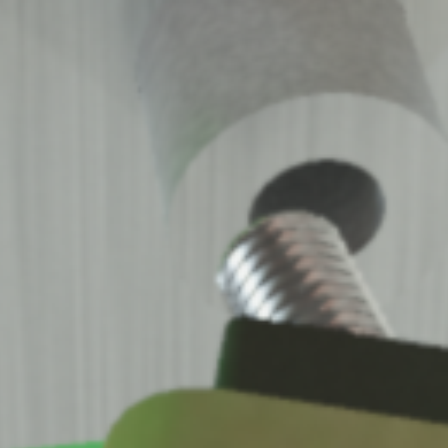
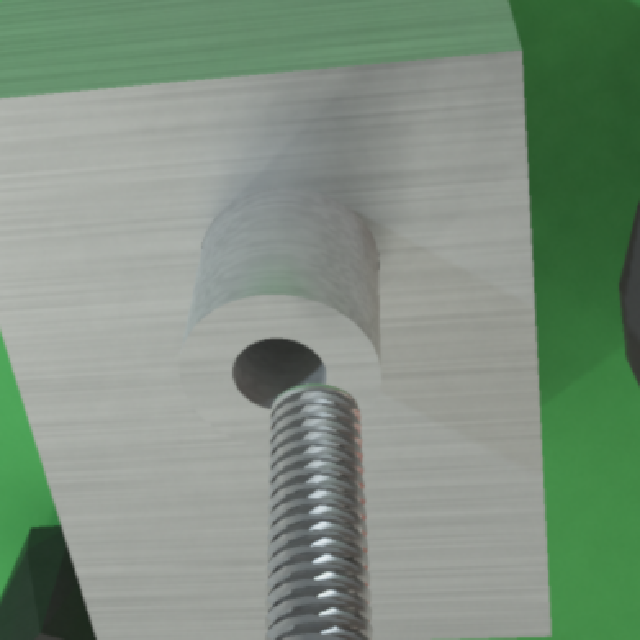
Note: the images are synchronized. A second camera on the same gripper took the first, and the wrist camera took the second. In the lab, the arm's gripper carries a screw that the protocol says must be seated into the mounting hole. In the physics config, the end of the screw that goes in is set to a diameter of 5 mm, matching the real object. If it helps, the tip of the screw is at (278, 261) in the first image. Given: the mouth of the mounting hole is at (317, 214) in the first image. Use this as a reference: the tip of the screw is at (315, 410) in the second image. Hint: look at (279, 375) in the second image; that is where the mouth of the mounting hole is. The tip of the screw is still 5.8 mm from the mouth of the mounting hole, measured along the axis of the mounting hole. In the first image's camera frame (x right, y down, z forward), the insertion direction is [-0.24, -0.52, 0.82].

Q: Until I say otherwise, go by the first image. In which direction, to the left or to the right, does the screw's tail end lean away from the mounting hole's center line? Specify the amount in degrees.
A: 9° right
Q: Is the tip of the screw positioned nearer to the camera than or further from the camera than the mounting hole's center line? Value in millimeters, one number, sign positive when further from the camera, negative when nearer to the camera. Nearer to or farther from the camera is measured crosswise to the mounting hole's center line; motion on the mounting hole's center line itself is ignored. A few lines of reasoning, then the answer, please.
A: The first image: tip at (278, 261), mounting hole at (317, 214)
The second image: tip at (315, 410), mounting hole at (279, 375)
Let g be the gap along the axis, d the offset away from the first image's camera, and s the offset to the right in the first image
s ≈ -1.9 mm
In the first image it looks 1.3 mm out along the axis: 0.65 g + 0.76 d + 0.01 s = 1.3
In the second image it looks 2.1 mm across the axis (right is positive): -0.91 d + 0.42 s = 2.1
Solving: g = 5.8 mm, d = -3.2 mm
Final answer: -3.2
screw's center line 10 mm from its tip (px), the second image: (318, 586)
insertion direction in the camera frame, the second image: [0.07, -0.45, 0.89]
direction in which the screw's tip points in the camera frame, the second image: [0.02, -0.58, 0.82]
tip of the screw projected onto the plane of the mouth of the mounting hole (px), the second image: (318, 338)
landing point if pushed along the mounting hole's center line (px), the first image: (255, 167)
